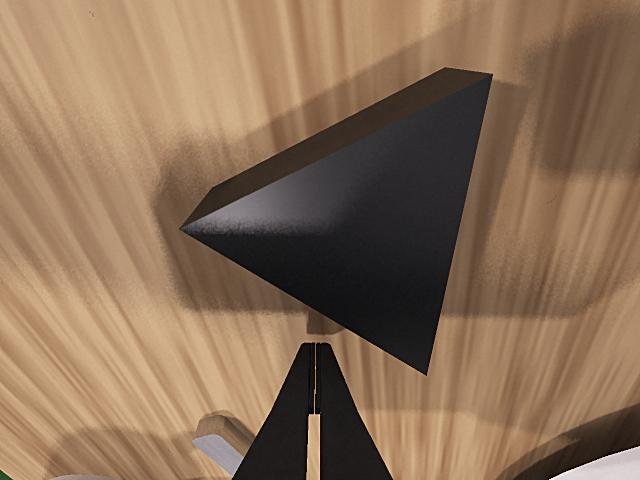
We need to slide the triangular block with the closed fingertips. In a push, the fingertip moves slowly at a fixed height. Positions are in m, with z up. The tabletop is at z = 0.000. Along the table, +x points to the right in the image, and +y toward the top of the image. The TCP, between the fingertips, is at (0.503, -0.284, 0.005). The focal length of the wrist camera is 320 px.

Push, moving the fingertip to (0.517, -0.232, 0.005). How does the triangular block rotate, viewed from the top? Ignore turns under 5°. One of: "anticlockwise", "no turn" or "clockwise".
anticlockwise
